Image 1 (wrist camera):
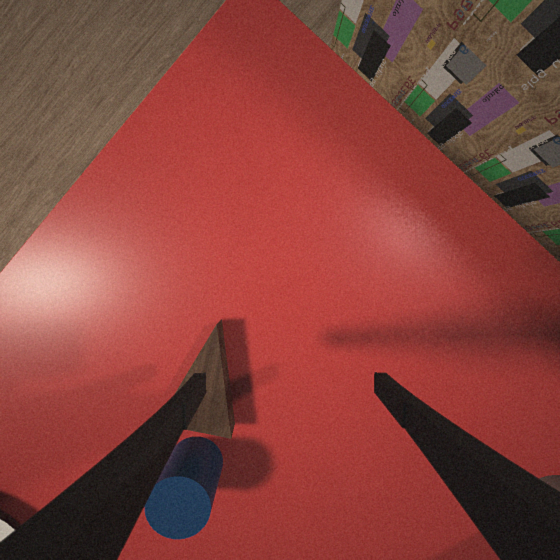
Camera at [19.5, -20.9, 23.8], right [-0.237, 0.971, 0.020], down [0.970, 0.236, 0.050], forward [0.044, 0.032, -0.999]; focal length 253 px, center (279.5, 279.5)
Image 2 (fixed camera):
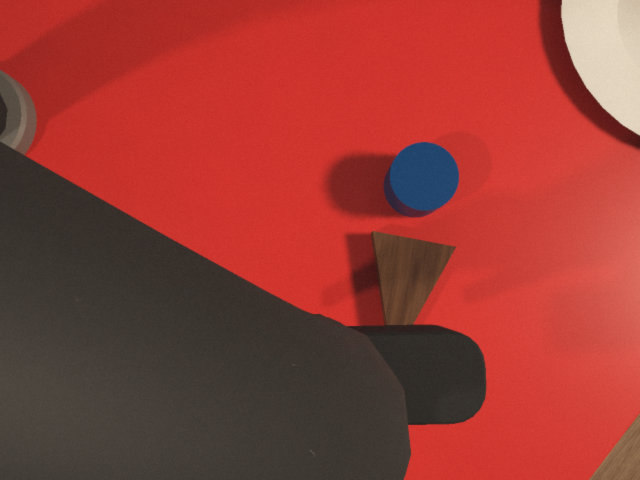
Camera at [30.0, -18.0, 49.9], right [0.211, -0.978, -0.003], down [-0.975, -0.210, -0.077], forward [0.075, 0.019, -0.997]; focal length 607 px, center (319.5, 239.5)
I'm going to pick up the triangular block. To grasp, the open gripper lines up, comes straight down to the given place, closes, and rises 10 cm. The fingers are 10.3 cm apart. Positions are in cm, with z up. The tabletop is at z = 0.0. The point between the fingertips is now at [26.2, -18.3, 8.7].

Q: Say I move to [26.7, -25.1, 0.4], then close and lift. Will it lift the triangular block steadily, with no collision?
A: Yes.

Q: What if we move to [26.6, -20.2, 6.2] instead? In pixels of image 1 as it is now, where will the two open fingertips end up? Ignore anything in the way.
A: [187, 366] and [333, 365]

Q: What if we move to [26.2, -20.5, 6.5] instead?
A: [182, 361] and [330, 361]
